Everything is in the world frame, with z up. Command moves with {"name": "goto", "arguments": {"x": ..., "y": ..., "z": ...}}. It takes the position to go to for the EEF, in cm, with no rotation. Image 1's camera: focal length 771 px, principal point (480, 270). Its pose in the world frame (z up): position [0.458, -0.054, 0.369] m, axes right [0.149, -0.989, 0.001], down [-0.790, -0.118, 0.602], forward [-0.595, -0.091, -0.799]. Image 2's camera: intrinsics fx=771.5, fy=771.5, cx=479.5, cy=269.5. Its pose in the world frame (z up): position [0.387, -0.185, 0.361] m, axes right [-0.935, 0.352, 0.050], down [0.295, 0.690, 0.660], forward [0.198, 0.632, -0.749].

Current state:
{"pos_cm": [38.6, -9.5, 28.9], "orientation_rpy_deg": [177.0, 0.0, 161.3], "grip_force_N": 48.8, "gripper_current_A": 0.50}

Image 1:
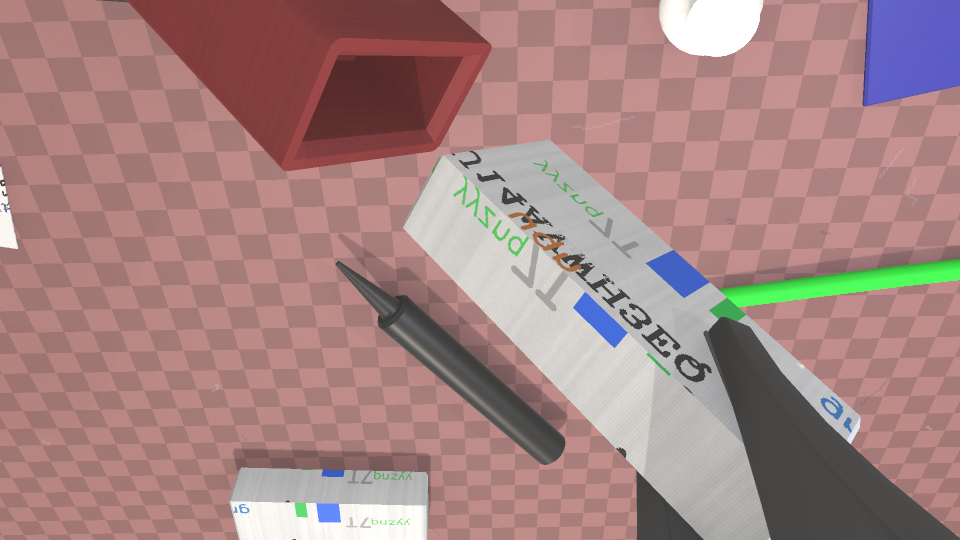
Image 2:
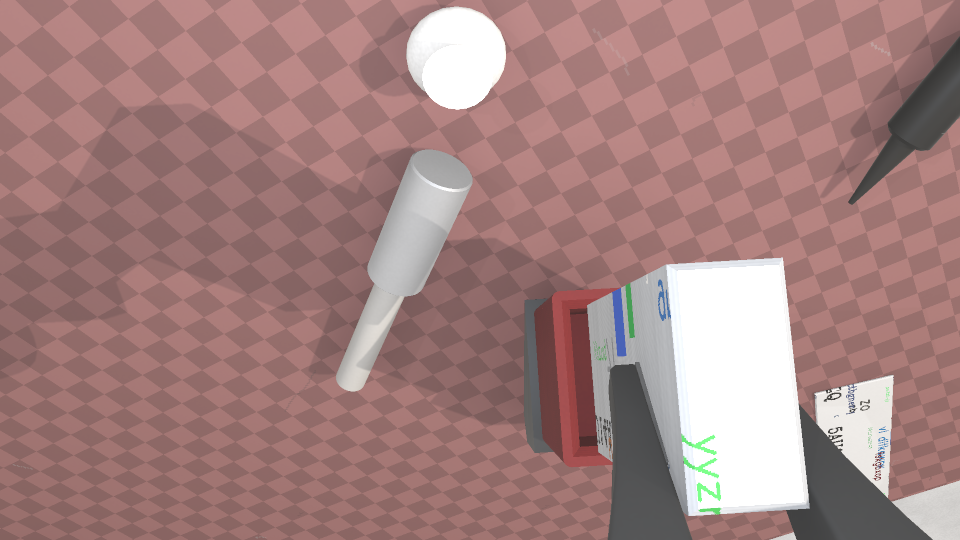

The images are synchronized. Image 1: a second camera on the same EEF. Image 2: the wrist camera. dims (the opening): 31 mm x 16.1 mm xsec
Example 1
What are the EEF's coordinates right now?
[38.6, -9.5, 28.9]

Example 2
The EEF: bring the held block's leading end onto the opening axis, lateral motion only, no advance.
{"name": "goto", "arguments": {"x": 38.5, "y": -9.5, "z": 28.9}}

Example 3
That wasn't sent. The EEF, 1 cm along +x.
{"name": "goto", "arguments": {"x": 39.6, "y": -9.5, "z": 28.9}}
